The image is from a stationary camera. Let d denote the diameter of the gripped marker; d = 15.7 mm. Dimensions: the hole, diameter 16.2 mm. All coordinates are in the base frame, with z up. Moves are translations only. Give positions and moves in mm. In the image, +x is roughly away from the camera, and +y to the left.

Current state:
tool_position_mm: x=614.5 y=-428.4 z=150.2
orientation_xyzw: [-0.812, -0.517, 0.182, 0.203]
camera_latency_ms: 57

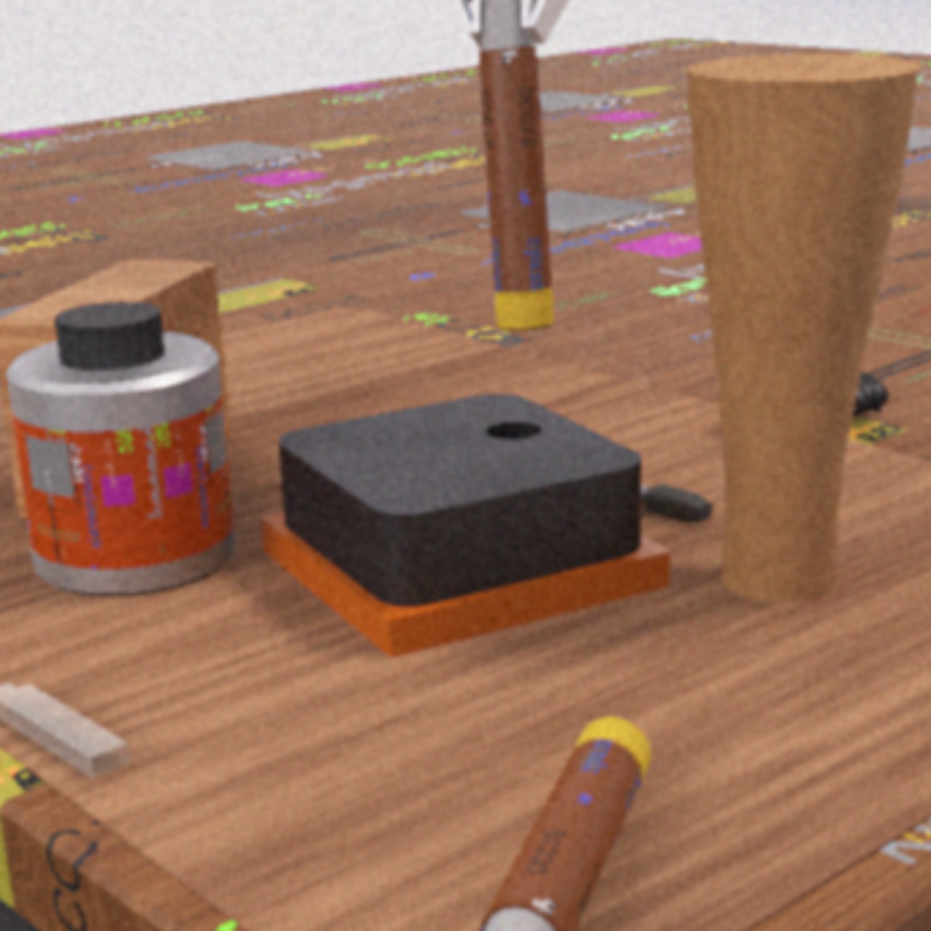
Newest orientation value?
[-0.812, -0.517, 0.182, 0.203]
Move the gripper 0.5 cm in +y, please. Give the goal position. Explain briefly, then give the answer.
Now at x=614.5 y=-428.4 z=150.2
Move by x=0.0 y=5.0 z=0.0
x: 614.5 + 0.0 = 614.5
y: -428.4 + 5.0 = -423.4
z: 150.2 + 0.0 = 150.2
=> x=614.5 y=-423.4 z=150.2
